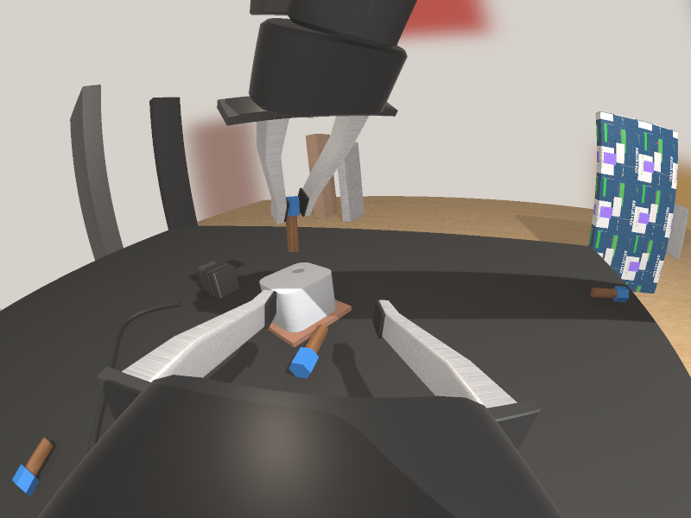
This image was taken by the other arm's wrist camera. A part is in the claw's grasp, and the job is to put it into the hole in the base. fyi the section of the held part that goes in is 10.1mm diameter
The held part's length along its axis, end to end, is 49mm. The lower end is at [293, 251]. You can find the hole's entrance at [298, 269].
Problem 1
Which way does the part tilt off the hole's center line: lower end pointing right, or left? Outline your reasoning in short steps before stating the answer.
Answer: Lower end at [293, 251]
30 mm back along its center line: [291, 217]
If it were straight, that would be at [288, 218]
The difference has a component of 2.9 px right
At about 1.14 px/mm, that's 2.9 / 1.14 = 2.5 mm
Its top leans asin(2.5 / 30) = 5° that way, so its lower end points left
Answer: Left
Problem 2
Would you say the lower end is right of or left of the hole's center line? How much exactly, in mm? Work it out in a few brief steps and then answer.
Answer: Lower end at [293, 251], hole at [298, 269]
Gap along the axis ≈ 17.8 mm
Pushed straight in, it lands at [296, 269]
Its miss has a component of 1.4 px left
Scale that way ≈ 1.09 px/mm
Offset = 1.4 / 1.09 = 1.3 mm
Answer: Left, 1.3 mm
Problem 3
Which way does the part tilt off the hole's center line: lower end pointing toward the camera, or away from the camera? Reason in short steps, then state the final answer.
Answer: If it were straight, the part would be seen about 72° from end-on
It's seen about 78° from end-on
Its top leans 78 - 72 = 6° away from the camera, so its lower end points toward the camera
Answer: Toward
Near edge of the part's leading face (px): [293, 252]
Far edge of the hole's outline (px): [297, 267]
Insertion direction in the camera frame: [0.09, 0.93, 0.36]
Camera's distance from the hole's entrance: 24.9 cm
